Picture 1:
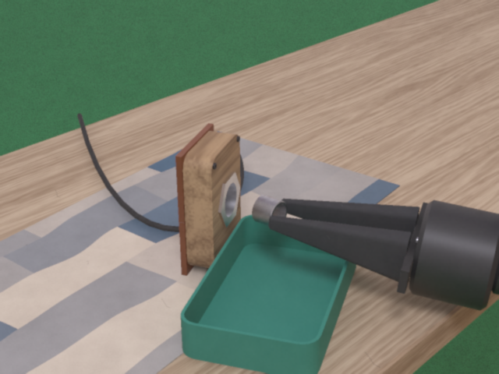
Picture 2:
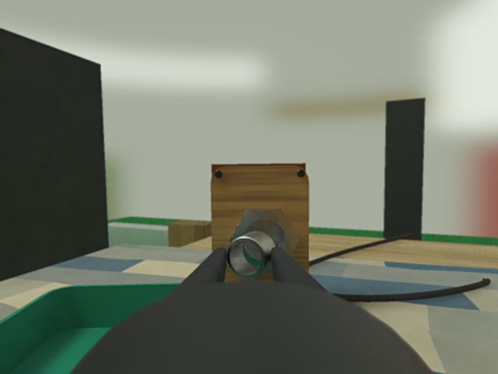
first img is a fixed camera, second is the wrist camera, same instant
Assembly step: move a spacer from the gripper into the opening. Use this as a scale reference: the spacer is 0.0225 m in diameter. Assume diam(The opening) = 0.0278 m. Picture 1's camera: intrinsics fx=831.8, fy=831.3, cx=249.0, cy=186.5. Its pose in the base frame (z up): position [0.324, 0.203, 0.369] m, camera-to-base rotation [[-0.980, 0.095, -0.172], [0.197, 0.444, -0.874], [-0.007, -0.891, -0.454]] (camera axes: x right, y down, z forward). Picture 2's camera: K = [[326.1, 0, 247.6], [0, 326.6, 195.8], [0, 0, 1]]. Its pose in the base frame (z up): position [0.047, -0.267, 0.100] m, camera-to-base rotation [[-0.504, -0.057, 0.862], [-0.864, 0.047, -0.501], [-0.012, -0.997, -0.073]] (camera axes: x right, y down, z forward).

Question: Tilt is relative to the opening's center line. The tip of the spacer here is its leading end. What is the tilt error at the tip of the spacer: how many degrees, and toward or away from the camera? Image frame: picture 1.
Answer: 19° away from the camera
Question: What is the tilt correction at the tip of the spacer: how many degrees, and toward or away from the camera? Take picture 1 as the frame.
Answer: 19° toward the camera
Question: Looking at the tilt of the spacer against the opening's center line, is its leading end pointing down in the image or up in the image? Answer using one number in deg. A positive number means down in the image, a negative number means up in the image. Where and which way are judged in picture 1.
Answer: -9
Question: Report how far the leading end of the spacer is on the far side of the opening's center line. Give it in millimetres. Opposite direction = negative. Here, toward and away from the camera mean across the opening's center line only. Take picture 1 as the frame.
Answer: -5
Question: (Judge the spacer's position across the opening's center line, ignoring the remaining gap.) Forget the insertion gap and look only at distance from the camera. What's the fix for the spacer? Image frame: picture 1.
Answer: Move it away from the camera.
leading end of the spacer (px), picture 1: (260, 208)
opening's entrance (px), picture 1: (230, 199)
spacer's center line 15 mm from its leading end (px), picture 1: (275, 213)
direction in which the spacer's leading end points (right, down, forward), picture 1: [-0.77, -0.27, 0.57]
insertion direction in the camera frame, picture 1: [-0.95, -0.14, 0.29]
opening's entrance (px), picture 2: (264, 240)
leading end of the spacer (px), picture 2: (257, 250)
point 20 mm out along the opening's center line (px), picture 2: (266, 247)
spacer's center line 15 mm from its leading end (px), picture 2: (247, 256)
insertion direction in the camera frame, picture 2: [0.00, -0.07, 1.00]
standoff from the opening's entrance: 27 mm
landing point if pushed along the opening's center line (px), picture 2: (255, 240)
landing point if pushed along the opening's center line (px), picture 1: (228, 203)
